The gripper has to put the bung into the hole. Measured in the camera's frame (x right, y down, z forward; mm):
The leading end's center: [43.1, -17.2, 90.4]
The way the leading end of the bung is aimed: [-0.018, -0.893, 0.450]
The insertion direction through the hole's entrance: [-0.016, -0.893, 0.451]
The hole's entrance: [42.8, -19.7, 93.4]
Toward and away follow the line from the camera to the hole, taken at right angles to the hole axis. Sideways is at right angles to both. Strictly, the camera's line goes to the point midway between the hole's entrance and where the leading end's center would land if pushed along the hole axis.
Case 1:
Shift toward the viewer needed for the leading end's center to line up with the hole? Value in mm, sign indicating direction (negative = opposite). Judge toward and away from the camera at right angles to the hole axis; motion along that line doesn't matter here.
-1.2

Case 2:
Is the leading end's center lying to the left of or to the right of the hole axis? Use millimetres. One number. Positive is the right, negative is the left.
+1.1

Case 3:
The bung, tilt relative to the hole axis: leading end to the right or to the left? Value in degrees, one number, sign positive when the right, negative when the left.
-0.1
